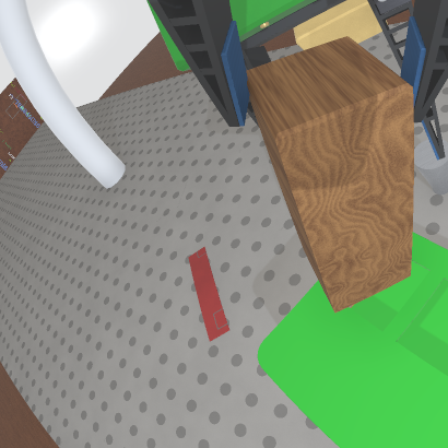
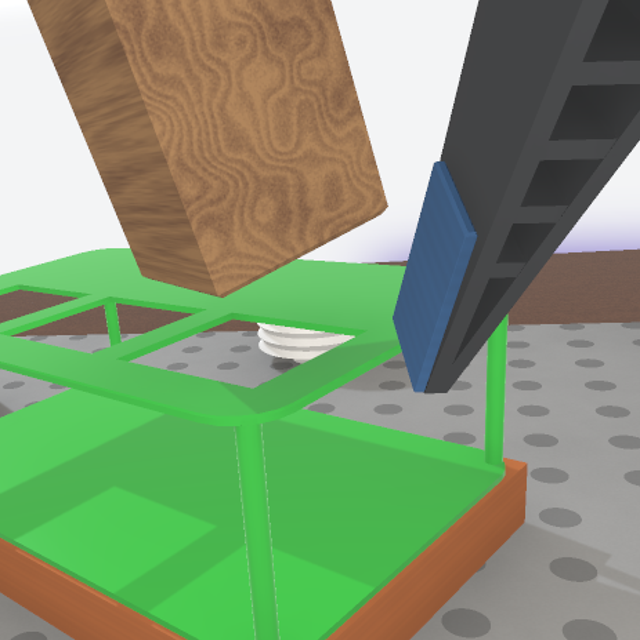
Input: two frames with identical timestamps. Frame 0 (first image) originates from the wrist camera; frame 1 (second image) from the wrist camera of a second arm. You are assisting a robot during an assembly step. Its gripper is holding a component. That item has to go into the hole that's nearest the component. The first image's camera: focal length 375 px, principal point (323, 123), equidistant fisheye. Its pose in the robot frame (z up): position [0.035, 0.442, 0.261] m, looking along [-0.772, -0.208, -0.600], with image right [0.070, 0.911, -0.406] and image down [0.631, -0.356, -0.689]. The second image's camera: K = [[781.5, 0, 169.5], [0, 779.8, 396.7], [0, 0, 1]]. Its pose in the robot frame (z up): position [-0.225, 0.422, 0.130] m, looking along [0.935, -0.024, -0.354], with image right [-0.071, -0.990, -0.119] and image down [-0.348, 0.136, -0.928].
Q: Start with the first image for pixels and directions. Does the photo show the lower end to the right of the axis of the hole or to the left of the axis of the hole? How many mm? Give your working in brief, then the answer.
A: Lower end at (355, 264), hole at (378, 282)
Gap along the axis ≈ 21.8 mm
Pushed straight in, it lands at (369, 280)
Its miss has a component of 9.3 px to the left
Scale that way ≈ 1.78 px/mm
Offset = 9.3 / 1.78 = 5.2 mm
Final answer: 5.2 mm left
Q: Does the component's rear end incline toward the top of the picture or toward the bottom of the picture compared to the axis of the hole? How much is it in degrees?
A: 3° up
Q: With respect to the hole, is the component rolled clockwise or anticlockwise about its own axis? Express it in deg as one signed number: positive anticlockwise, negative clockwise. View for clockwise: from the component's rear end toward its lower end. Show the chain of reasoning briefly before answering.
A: Across its lower end, its midline runs from (321, 280) to (388, 248)
Matched to the hole, that would run from (328, 290) to (379, 240)
So it's rolled about 21° clockwise
Final answer: -21
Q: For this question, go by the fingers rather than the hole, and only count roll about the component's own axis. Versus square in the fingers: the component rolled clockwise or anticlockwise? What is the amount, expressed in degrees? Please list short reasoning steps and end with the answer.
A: Across its lower end, its midline runs from (321, 280) to (388, 248)
Square in the fingers, that would run from (318, 268) to (393, 260)
So it's rolled about 22° anticlockwise
Final answer: 22° anticlockwise
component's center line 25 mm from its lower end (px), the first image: (350, 237)
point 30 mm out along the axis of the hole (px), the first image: (360, 259)
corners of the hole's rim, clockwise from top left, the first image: (374, 238), (430, 270), (382, 331), (329, 291)
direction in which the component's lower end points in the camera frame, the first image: [0.16, 0.77, 0.61]
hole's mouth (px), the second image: (241, 344)
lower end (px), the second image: (257, 249)
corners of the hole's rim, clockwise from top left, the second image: (115, 358), (232, 312), (368, 330), (253, 388)
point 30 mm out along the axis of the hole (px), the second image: (228, 212)
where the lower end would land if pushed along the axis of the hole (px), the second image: (264, 345)
